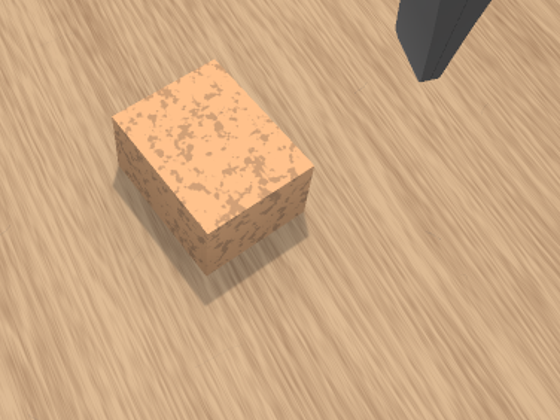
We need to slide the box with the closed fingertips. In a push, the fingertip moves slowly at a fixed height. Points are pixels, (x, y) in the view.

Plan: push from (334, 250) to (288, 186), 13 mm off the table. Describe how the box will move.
It slides, and turns counterclockwise by about 15° (seen from above).
